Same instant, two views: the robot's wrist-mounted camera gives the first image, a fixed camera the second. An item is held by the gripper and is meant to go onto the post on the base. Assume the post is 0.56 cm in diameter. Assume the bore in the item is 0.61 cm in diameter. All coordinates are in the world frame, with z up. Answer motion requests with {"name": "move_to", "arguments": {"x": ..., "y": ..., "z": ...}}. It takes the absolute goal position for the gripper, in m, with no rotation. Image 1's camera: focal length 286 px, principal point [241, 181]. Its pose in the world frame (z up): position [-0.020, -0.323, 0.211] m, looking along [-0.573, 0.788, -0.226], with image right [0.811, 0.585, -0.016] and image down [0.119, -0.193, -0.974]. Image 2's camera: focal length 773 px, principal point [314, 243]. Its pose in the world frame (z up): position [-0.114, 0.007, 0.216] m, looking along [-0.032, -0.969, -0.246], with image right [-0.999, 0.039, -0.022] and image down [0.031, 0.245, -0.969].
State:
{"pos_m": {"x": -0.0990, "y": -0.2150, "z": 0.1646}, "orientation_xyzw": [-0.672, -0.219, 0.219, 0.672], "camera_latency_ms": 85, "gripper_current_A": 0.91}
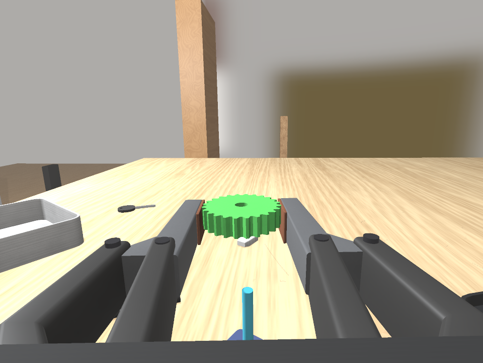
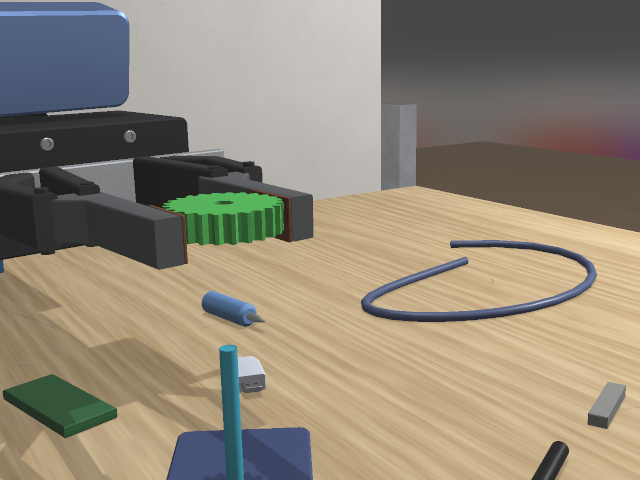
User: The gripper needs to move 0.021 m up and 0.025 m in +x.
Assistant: {"name": "move_to", "arguments": {"x": -0.0740, "y": -0.2150, "z": 0.1856}}

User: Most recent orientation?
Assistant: [-0.672, -0.219, 0.219, 0.672]

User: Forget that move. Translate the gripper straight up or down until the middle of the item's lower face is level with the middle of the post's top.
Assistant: {"name": "move_to", "arguments": {"x": -0.0990, "y": -0.2150, "z": 0.1280}}
